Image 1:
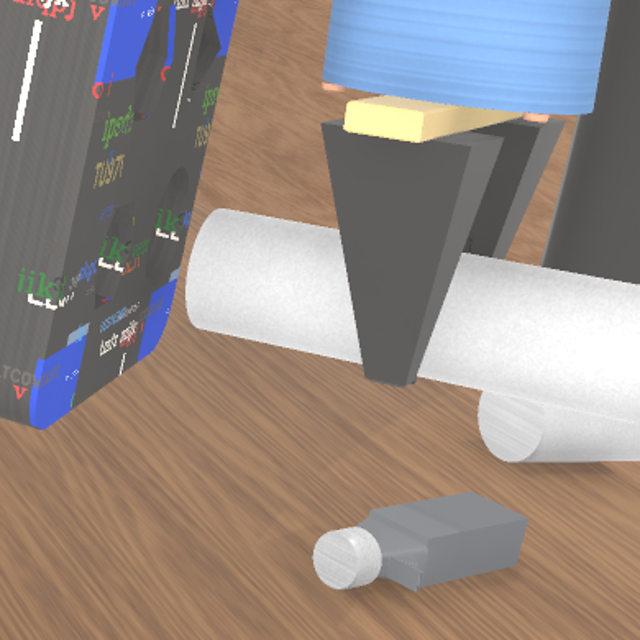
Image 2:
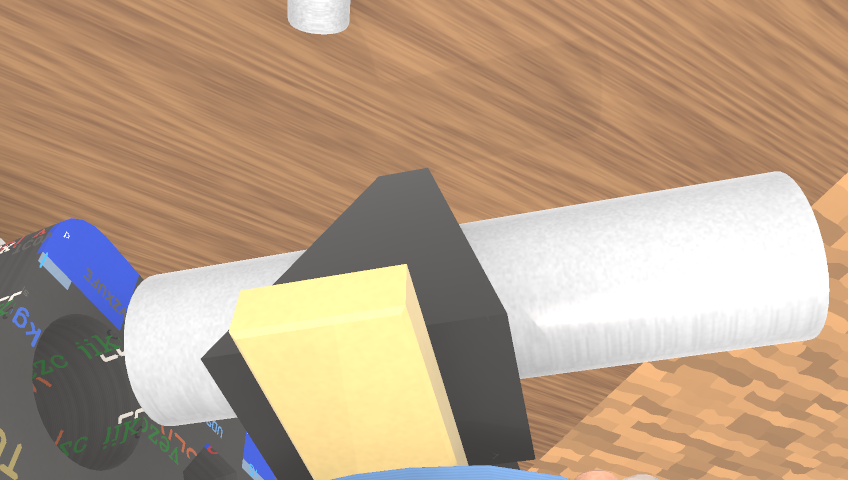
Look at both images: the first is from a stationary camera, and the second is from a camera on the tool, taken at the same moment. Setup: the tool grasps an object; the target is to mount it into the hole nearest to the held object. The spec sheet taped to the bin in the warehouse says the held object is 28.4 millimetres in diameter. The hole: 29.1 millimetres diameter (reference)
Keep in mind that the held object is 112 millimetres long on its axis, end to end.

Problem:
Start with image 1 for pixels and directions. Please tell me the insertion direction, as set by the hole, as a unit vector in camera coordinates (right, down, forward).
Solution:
[-0.91, -0.25, 0.32]
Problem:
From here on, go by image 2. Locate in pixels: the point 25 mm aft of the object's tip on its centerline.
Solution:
(293, 330)
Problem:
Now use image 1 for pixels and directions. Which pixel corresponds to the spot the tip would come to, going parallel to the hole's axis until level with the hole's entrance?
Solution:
(159, 254)
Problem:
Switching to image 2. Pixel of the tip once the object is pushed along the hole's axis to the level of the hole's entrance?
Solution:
(109, 369)
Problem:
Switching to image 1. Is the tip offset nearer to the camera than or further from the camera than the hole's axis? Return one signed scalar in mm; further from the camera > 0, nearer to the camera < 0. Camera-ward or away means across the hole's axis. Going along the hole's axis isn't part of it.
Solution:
-1
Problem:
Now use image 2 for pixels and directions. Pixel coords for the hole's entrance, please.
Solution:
(93, 389)
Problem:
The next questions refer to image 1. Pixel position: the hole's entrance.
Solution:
(167, 226)
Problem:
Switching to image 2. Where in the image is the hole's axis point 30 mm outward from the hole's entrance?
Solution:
(240, 338)
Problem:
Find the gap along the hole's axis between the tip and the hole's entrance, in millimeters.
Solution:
13
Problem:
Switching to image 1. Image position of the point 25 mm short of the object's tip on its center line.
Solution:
(313, 289)
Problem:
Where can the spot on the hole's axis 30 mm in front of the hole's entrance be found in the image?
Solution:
(291, 259)
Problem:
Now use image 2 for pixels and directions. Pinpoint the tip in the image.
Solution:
(167, 349)
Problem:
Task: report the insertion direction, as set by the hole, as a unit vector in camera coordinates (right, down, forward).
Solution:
[-0.93, 0.33, 0.15]
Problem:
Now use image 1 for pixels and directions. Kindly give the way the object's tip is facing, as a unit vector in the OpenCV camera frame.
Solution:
[-0.86, -0.18, 0.47]
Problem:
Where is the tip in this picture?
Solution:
(211, 268)
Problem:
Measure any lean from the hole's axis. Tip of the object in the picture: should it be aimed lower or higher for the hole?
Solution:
higher
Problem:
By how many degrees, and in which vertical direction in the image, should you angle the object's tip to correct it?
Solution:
4° up
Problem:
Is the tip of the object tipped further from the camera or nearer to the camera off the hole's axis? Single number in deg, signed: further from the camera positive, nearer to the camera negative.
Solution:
9
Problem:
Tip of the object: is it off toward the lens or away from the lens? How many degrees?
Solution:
Away from the lens, 9°
